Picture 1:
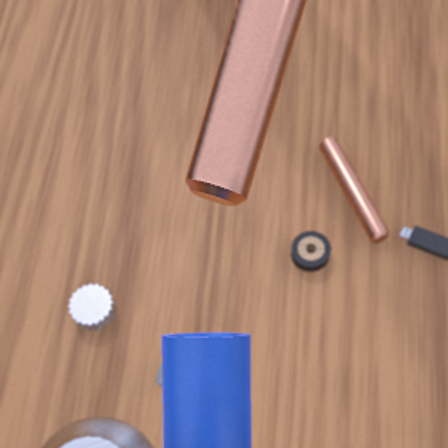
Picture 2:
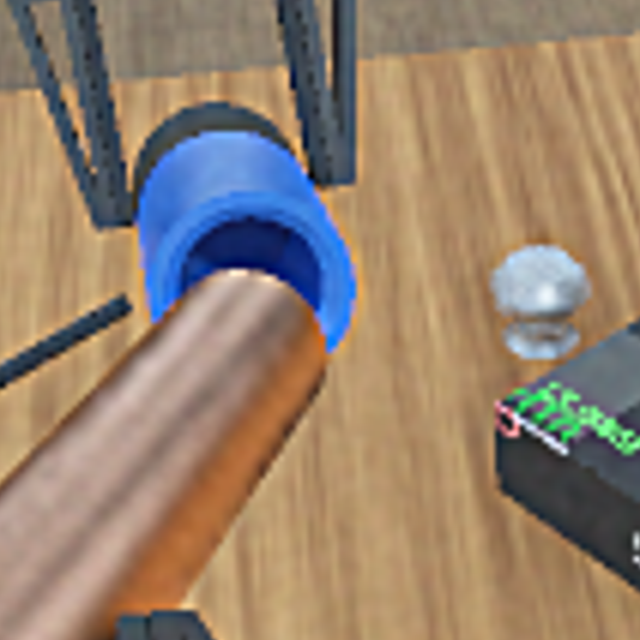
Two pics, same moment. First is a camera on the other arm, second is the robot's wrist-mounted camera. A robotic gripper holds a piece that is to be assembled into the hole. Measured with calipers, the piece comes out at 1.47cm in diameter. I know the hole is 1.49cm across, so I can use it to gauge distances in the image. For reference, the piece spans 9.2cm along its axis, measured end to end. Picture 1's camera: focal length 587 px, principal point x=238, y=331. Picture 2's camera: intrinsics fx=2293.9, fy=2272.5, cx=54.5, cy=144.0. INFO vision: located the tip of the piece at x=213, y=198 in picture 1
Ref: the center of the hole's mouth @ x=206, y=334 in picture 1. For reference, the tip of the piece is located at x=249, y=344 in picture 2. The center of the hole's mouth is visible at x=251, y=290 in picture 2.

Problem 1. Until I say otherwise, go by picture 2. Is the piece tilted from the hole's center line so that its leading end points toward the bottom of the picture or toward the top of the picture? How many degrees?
2° up
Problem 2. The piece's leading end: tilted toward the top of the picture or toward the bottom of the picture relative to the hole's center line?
Up
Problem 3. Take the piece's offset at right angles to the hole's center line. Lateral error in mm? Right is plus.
-3 mm
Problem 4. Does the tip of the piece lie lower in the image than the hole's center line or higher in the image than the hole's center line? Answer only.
Higher
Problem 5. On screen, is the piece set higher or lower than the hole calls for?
higher
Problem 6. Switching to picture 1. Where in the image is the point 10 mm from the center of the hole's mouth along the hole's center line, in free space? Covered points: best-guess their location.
x=205, y=292
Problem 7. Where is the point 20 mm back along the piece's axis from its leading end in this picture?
x=239, y=112
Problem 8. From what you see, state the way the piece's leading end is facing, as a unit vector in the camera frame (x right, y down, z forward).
[-0.29, 0.95, 0.08]
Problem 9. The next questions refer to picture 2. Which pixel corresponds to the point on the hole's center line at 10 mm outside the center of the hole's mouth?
x=260, y=315
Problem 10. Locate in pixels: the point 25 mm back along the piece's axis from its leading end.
x=177, y=436
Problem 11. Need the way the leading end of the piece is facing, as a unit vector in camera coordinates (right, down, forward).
[0.30, -0.20, 0.93]
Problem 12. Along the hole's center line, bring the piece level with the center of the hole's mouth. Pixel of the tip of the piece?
x=224, y=263
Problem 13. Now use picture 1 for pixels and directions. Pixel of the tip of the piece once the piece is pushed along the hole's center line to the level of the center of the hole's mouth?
x=215, y=335
